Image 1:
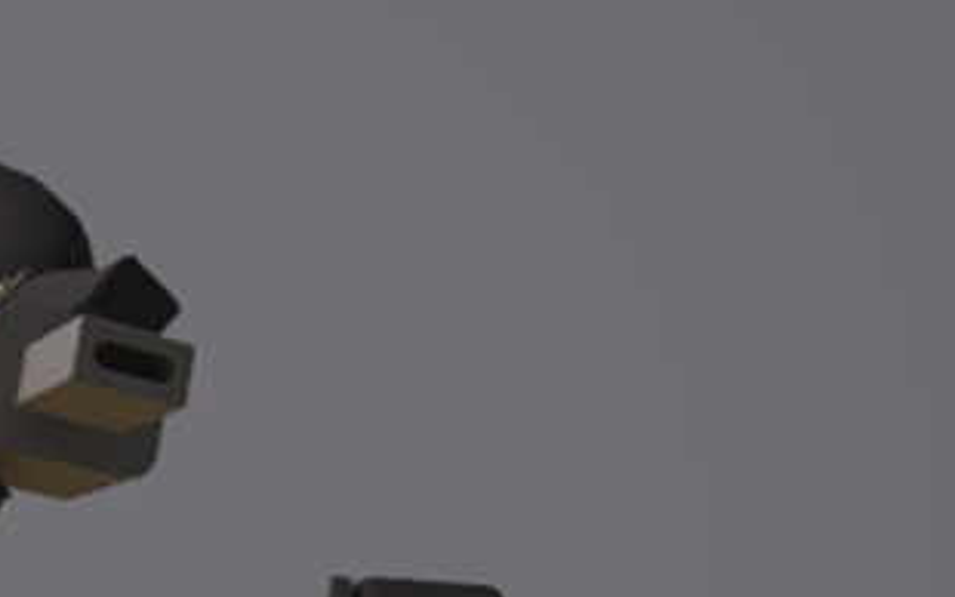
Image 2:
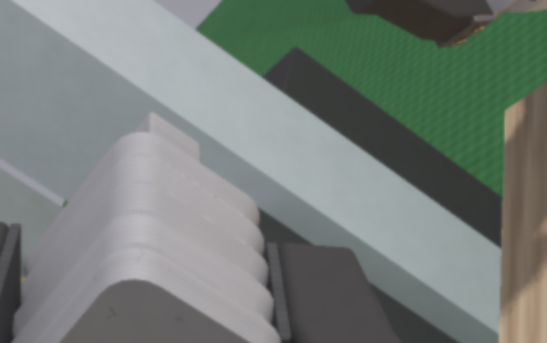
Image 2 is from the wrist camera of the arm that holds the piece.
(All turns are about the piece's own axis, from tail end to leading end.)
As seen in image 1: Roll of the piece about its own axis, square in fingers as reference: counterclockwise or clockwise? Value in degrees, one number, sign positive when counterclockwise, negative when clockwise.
+32
